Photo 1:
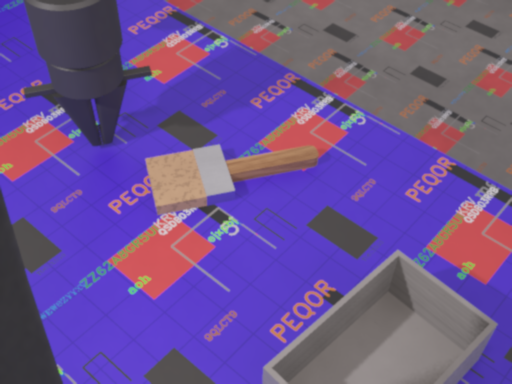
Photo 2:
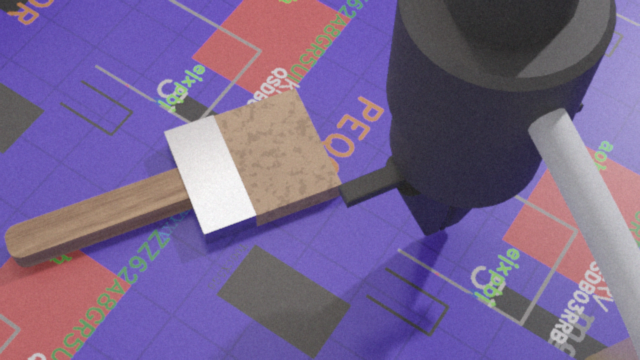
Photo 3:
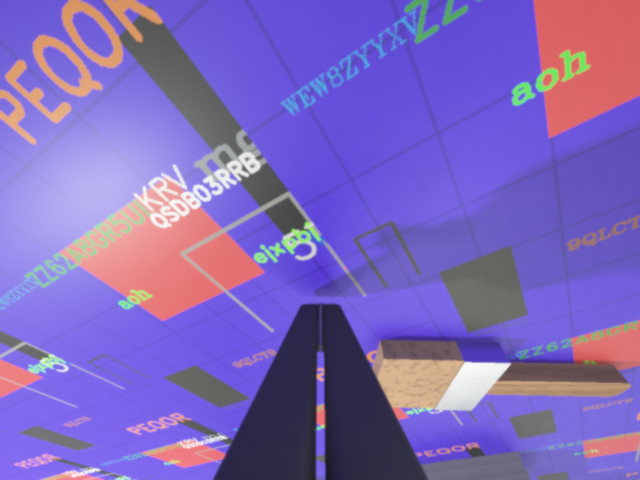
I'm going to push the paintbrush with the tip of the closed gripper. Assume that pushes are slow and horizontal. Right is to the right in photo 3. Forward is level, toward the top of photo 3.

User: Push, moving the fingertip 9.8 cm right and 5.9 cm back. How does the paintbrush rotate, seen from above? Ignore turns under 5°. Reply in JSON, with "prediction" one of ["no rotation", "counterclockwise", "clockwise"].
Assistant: {"prediction": "no rotation"}

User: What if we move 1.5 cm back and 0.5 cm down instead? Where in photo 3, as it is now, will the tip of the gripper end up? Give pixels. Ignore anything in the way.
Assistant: [320, 316]

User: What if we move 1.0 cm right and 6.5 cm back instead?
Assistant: [336, 373]
